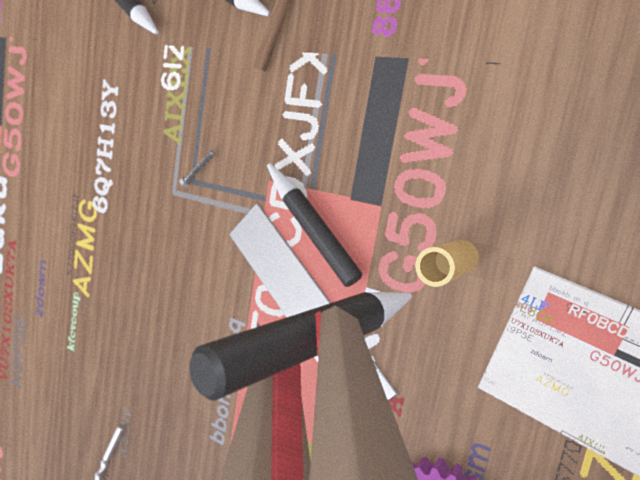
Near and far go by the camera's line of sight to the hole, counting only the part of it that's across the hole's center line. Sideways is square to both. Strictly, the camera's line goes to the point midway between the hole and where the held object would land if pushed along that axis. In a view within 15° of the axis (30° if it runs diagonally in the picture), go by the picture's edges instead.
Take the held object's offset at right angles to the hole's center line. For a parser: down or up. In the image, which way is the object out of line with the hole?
down
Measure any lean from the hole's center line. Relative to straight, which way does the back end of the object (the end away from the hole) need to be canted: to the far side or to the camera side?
Camera side
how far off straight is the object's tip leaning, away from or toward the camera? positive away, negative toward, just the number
-11°
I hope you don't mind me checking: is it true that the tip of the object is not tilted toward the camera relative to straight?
No
